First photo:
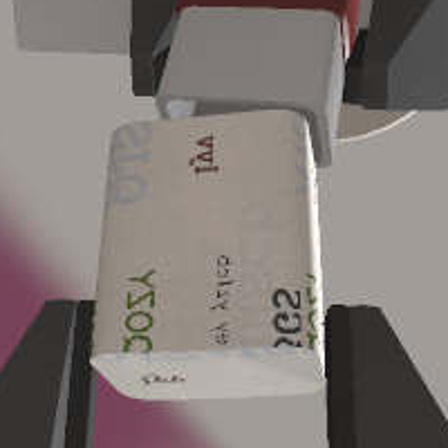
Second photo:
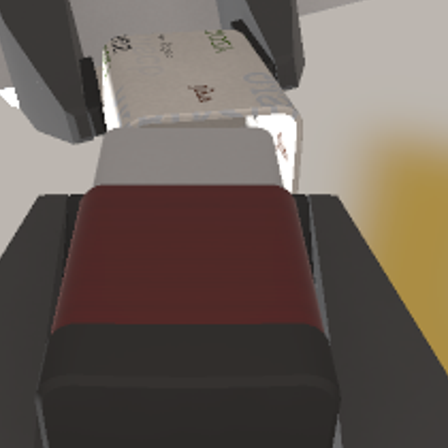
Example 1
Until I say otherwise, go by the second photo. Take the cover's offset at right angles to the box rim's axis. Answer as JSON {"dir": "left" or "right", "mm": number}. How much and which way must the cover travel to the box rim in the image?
{"dir": "left", "mm": 3.4}
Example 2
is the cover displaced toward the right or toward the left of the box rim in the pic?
toward the right
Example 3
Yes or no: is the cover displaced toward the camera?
No
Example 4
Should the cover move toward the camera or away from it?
toward
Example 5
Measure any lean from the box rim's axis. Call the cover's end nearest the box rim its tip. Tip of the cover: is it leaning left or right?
Right.
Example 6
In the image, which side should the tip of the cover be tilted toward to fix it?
Left
